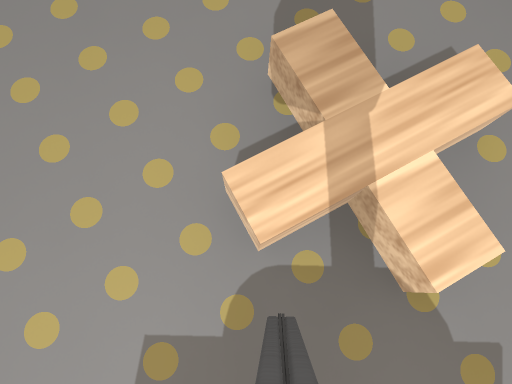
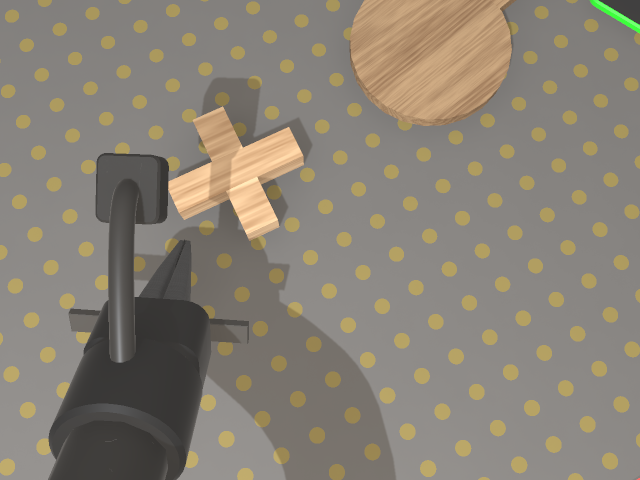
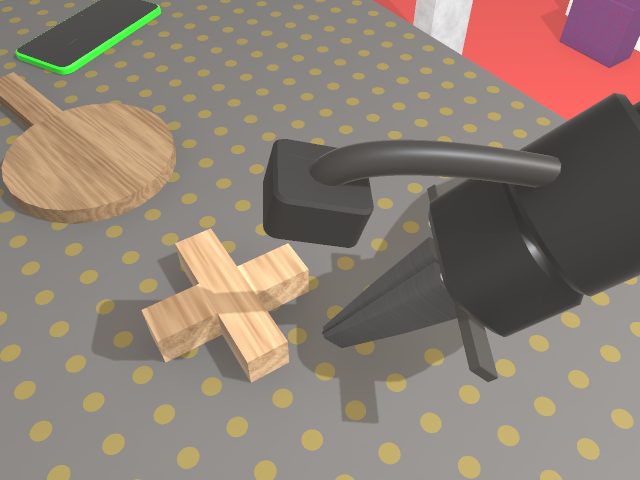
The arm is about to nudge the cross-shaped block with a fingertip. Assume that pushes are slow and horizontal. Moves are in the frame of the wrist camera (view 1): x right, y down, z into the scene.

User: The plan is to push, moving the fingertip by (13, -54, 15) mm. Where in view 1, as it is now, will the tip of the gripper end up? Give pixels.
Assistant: (315, 157)

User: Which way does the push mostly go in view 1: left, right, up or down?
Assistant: up

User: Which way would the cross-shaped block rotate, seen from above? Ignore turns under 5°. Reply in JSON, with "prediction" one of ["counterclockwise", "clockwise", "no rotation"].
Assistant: {"prediction": "clockwise"}

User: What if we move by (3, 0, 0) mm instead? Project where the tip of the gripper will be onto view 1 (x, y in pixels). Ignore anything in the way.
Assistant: (289, 330)

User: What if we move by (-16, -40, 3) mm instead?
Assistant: (226, 199)
